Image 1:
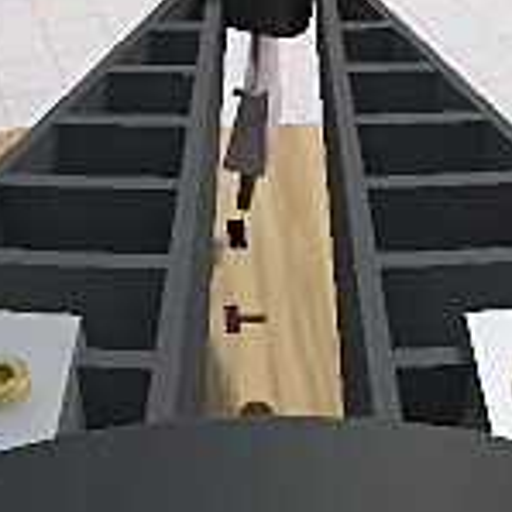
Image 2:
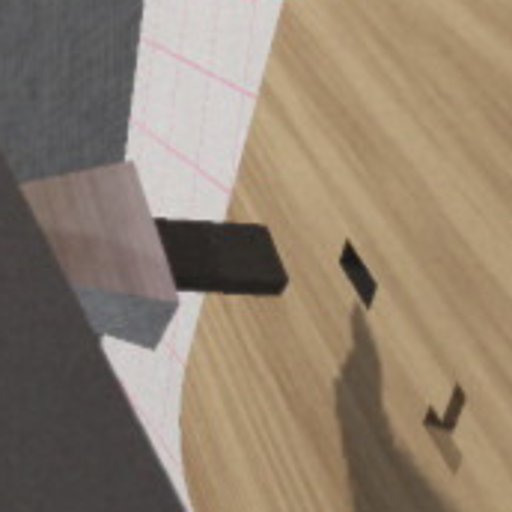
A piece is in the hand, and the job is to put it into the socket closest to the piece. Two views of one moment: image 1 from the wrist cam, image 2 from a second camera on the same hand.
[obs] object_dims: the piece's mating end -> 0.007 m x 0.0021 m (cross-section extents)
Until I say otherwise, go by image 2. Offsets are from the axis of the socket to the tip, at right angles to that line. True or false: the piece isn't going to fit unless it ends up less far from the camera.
False
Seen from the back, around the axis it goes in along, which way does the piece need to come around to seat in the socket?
Counterclockwise
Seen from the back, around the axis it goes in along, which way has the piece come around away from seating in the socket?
Clockwise
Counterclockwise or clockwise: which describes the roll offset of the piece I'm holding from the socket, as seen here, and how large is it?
Clockwise, 15°.
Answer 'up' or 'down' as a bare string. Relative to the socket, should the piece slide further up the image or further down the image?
down
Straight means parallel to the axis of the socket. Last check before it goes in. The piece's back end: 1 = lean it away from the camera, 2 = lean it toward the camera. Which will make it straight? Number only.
1
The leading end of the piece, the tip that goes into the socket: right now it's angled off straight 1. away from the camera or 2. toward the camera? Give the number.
1
